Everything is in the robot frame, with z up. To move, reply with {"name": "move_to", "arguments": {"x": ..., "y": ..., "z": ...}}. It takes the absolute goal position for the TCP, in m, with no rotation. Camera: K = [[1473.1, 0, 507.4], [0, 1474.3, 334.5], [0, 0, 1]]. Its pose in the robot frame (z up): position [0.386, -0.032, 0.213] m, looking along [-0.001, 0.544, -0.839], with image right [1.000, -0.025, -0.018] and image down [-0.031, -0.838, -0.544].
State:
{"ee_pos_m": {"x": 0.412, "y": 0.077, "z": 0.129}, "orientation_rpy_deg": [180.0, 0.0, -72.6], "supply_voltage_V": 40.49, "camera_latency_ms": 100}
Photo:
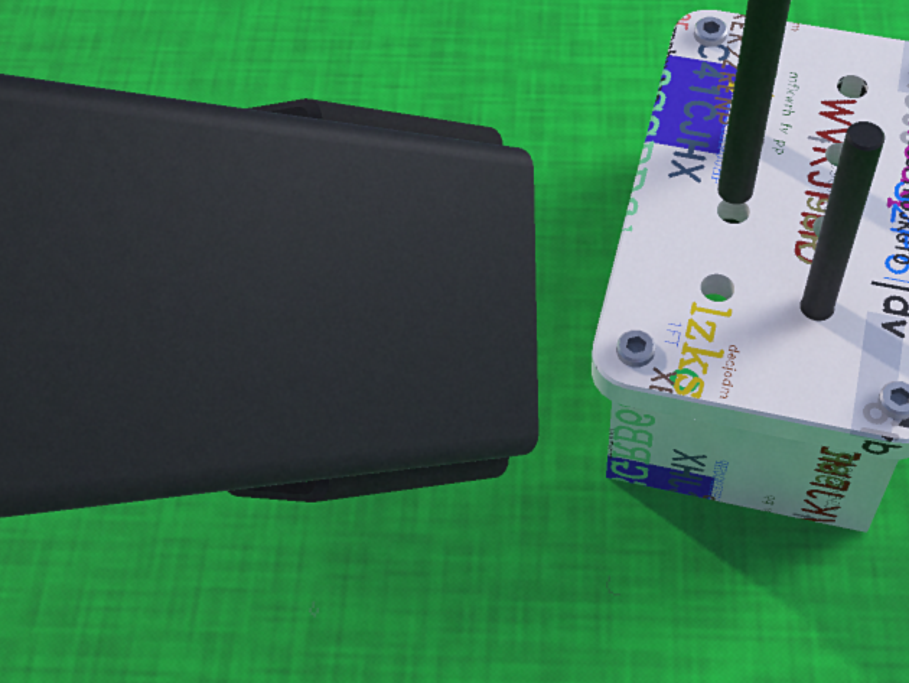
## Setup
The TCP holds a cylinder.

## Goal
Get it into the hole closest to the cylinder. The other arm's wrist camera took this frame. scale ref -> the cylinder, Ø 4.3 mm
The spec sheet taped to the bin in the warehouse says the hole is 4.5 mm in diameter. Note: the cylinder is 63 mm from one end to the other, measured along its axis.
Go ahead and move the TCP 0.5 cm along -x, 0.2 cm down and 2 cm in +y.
{"name": "move_to", "arguments": {"x": 0.407, "y": 0.097, "z": 0.127}}
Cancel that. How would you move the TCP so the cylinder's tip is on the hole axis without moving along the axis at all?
{"name": "move_to", "arguments": {"x": 0.412, "y": 0.077, "z": 0.129}}
